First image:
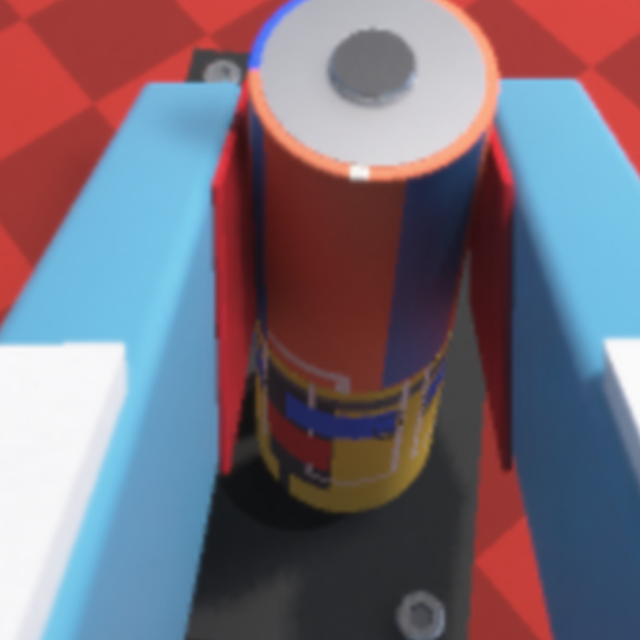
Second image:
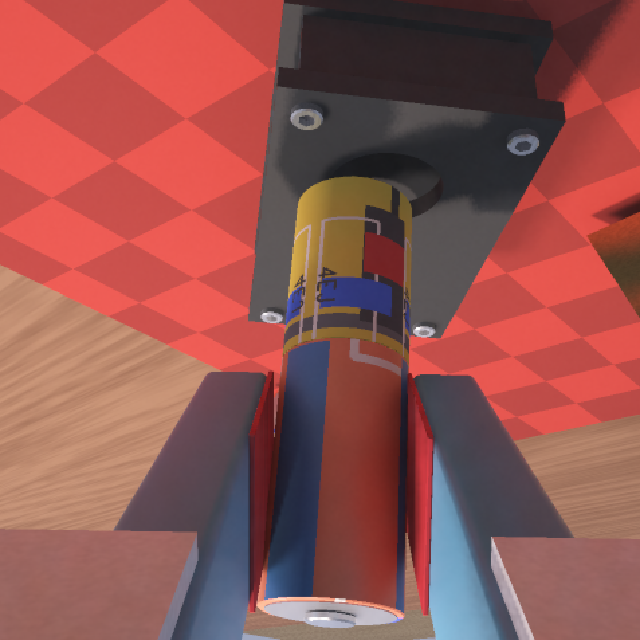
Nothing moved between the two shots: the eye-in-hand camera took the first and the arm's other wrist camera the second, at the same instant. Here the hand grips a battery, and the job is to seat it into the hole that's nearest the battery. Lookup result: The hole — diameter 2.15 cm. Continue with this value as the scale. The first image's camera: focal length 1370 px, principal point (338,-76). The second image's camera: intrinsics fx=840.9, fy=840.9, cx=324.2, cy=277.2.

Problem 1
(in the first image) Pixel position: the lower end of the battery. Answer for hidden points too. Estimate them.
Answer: (344,424)

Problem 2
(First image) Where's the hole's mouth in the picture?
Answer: (298,441)

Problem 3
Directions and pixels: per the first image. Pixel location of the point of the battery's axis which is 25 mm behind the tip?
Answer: (352,326)

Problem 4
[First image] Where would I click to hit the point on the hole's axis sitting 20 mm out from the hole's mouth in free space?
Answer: (294,368)

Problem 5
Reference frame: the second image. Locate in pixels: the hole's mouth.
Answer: (385,189)

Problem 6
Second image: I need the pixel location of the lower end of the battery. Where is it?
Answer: (354,209)

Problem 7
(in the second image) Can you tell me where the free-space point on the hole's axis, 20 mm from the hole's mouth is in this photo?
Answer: (385,281)

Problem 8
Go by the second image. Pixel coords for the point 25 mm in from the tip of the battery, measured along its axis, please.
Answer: (347,331)

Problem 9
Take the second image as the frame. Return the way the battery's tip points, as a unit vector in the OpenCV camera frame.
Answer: [0.07, -0.86, 0.51]

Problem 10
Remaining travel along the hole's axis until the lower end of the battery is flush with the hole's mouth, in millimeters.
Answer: 4.8 mm

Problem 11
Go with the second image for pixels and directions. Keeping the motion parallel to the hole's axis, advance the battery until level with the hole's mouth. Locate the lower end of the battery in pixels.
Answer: (355,189)

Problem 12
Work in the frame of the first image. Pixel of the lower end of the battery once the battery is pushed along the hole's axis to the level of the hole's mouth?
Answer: (344,440)

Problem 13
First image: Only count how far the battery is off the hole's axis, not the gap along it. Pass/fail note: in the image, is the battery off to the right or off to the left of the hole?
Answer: Off to the right

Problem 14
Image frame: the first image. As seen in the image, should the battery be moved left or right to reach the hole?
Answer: Left

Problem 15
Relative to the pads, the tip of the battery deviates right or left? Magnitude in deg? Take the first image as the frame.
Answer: 2.9° left
